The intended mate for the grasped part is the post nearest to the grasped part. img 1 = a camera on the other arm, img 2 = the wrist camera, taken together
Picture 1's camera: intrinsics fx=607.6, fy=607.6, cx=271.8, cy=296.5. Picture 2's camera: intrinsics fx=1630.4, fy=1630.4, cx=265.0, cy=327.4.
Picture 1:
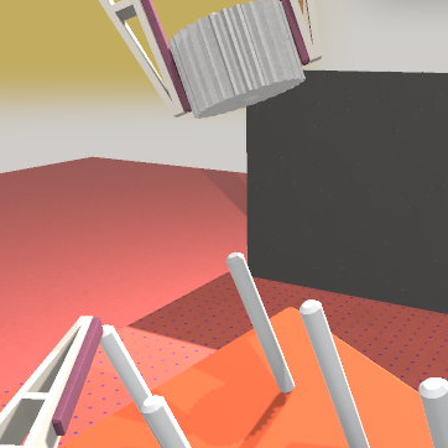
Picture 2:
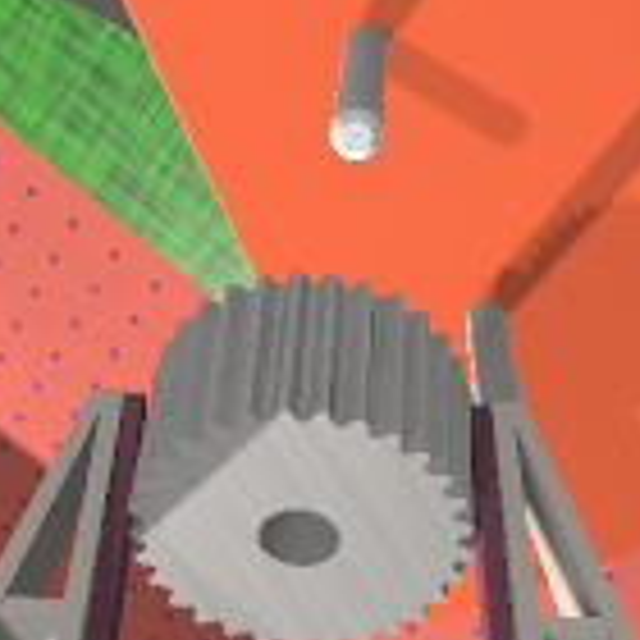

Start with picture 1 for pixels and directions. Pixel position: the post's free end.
(308, 303)
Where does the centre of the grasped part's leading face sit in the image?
(249, 98)
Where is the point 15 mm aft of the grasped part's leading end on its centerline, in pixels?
(229, 37)
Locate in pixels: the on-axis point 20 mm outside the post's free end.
(287, 242)
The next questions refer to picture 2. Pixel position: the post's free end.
(356, 136)
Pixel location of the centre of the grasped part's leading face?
(311, 395)
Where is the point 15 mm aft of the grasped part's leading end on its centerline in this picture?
(301, 511)
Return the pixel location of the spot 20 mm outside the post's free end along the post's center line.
(351, 179)
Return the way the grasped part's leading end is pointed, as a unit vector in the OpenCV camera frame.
[0.08, -0.64, 0.77]
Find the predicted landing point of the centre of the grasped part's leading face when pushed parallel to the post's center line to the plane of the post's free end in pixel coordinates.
(333, 223)
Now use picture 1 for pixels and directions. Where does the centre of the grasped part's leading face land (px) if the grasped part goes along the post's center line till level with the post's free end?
(312, 281)
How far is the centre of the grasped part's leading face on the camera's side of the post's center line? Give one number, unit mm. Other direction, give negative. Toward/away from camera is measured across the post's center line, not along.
-11.0
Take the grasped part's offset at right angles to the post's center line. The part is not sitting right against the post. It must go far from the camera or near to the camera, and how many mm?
Near to the camera, by 11.0 mm.
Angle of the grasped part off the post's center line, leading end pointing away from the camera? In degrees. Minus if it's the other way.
-19.2
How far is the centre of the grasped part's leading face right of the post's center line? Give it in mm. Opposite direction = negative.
+2.9
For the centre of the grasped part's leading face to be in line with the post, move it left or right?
left
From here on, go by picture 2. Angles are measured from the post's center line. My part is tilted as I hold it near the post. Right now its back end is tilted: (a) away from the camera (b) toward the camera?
a
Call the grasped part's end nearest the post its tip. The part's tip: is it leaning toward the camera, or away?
toward
